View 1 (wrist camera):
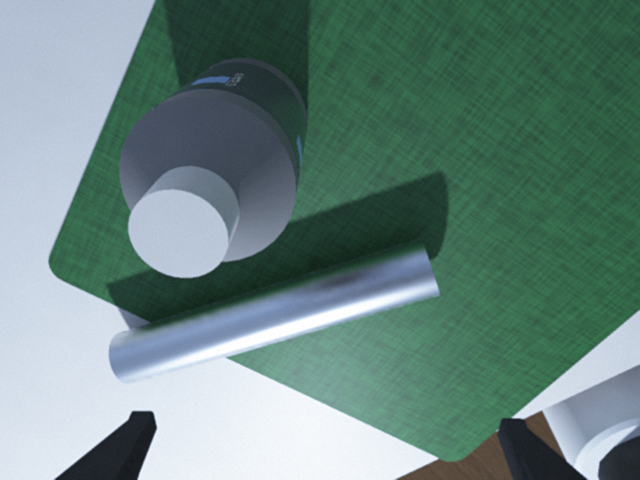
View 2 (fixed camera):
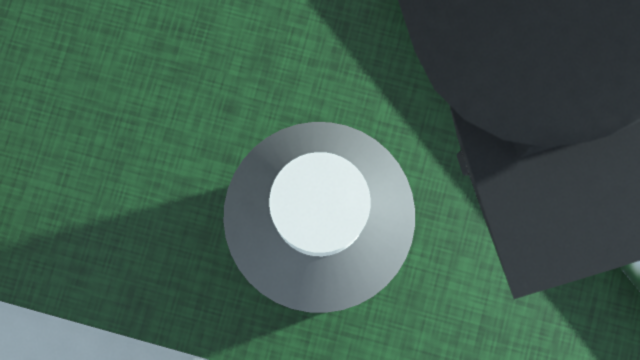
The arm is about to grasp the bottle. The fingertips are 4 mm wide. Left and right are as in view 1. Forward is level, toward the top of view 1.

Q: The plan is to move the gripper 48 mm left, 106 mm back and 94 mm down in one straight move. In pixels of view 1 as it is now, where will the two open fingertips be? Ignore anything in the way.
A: (155, 416) and (319, 420)

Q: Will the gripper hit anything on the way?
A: No

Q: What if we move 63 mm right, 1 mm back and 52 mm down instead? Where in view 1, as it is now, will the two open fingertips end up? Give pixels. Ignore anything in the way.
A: (381, 305) and (634, 309)

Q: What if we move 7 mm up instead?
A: (147, 442) and (507, 450)

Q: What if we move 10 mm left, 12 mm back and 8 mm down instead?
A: (136, 423) and (445, 430)

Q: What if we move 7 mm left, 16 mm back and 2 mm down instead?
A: (144, 454) and (461, 461)
